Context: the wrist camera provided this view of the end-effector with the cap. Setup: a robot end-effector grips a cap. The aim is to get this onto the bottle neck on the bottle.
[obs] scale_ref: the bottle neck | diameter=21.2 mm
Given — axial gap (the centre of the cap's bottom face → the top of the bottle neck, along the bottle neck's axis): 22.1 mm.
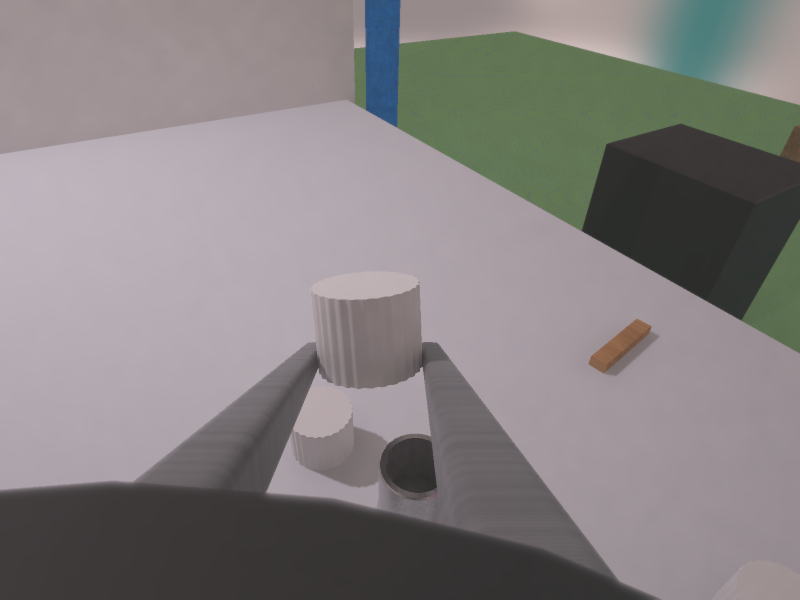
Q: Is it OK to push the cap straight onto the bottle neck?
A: No. Swing the cap's top 5 degrees right and 21 degrees towards the camera, pivoting on its leading end. Shift the cap 13.5 mm right and 15.4 mm towards the camera. Then push it straight on.
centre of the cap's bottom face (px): [371, 365]
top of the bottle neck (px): [416, 464]
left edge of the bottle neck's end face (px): [380, 462]
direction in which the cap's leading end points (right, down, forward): [0.05, 0.96, 0.29]
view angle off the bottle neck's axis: 34 degrees
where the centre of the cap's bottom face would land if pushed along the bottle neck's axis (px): [371, 417]
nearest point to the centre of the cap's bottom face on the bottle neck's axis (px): [421, 411]
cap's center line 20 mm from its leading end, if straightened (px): [370, 307]
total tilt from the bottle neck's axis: 22 degrees
